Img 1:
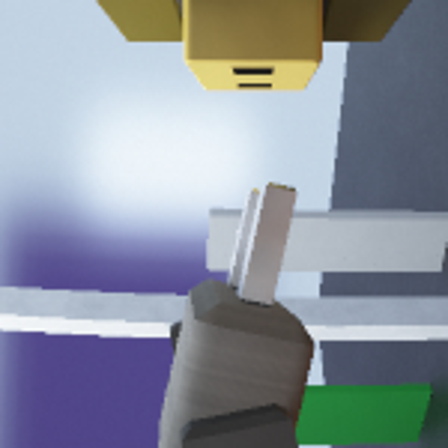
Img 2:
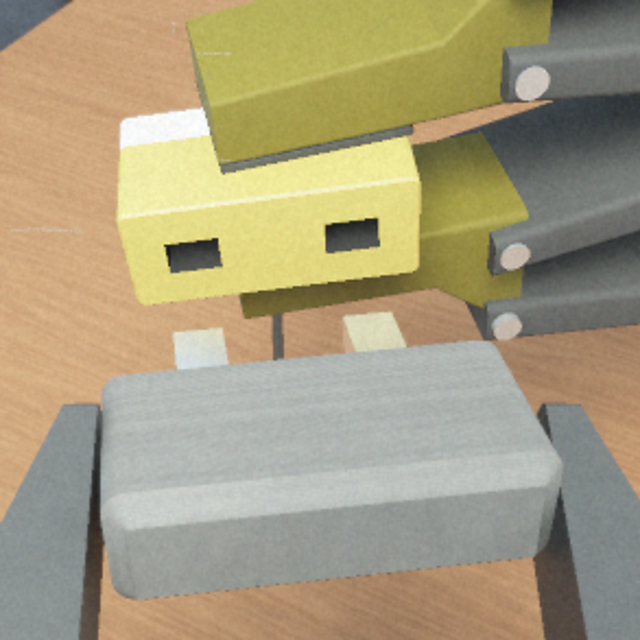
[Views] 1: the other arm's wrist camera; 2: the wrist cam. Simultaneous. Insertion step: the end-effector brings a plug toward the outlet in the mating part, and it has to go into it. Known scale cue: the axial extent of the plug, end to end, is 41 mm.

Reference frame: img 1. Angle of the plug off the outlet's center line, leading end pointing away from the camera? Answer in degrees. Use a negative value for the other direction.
5
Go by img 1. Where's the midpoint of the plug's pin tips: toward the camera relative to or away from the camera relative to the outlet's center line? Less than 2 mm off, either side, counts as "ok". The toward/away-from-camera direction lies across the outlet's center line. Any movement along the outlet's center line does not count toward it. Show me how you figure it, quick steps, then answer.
Img 1: leading end at [270, 188], outlet at [254, 79]
Img 2: leading end at [282, 333], outlet at [272, 246]
Let g be the gap along the axis, d the offset away from img 1's camera, and s the offset to the right in img 1
s ≈ 2.2 mm
In img 1 it looks 15.1 mm out along the axis: 1.0 g + 0.1 d = 15.1
In img 2 it looks 0.1 mm across the axis (right is positive): -1.0 d + 0.02 s = 0.1
Solving: g = 15.1 mm, d = -0.1 mm
Final answer: ok
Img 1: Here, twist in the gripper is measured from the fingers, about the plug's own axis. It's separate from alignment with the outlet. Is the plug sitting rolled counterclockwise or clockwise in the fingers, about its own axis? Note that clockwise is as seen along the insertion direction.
Counterclockwise
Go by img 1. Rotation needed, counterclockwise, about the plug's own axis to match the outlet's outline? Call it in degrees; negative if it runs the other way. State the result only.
5
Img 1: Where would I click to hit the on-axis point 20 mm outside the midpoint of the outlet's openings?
[254, 223]
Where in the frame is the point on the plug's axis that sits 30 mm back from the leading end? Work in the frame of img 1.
[222, 398]
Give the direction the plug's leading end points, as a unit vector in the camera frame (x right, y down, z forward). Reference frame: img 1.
[0.22, -0.96, 0.17]
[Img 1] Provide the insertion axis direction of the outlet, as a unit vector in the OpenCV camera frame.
[0.00, -1.00, 0.09]
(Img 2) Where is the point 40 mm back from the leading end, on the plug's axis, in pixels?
[335, 534]
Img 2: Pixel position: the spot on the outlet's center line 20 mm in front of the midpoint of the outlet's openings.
[283, 347]
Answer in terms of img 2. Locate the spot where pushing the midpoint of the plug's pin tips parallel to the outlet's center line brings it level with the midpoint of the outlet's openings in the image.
[274, 258]
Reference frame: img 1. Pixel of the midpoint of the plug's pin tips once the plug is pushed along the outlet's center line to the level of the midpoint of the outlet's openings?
[270, 79]
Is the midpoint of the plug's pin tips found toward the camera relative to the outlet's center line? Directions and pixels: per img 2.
No
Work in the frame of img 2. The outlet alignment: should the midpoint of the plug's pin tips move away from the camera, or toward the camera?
Toward
